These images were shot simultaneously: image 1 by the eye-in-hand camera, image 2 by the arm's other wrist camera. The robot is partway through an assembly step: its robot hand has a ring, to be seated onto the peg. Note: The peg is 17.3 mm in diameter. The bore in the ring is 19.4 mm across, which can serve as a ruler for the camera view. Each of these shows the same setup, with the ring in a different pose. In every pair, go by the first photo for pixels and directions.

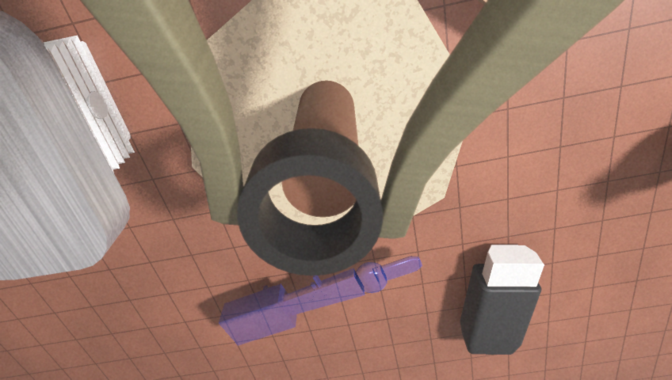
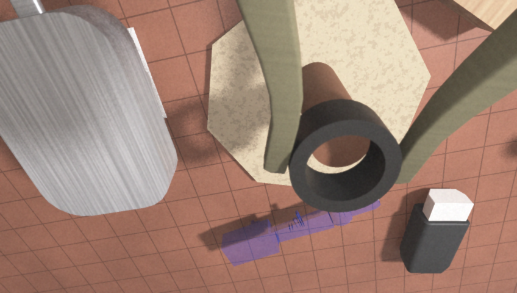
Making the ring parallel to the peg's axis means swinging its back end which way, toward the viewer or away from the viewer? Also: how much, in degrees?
0 degrees
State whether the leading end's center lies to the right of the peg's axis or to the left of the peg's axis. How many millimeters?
1.8 mm left
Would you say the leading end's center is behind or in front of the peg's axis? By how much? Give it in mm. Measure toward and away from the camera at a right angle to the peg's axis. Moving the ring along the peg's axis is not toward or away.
0.6 mm behind
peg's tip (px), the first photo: (322, 184)

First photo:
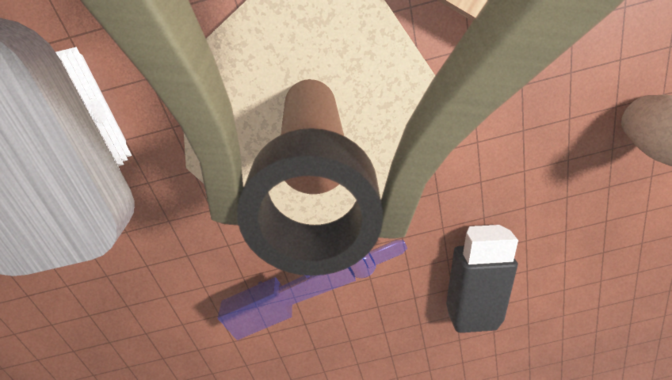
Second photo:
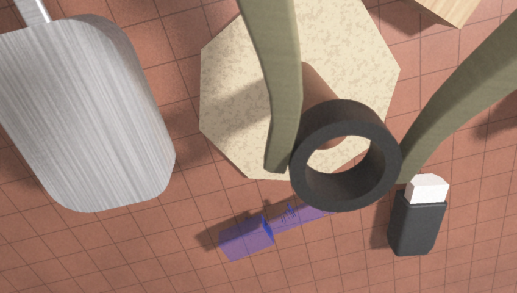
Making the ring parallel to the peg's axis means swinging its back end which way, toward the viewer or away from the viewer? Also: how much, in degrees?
3 degrees toward
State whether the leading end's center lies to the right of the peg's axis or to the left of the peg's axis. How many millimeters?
0.4 mm left
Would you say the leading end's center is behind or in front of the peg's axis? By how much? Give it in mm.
0.0 mm
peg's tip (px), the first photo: (313, 162)
